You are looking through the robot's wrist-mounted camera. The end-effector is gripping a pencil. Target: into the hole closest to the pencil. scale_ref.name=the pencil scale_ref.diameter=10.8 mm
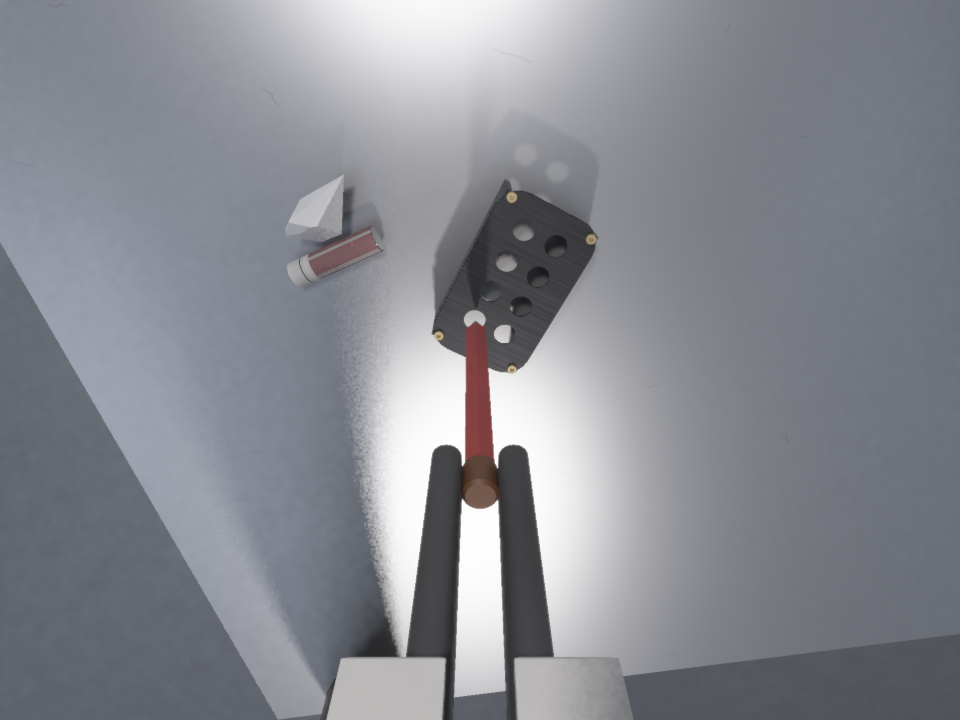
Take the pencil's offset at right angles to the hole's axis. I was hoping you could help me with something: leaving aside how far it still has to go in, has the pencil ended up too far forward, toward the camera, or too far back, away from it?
forward

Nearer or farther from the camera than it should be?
nearer

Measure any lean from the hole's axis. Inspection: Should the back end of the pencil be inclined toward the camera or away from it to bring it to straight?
The back end should be inclined 2° away from the camera.
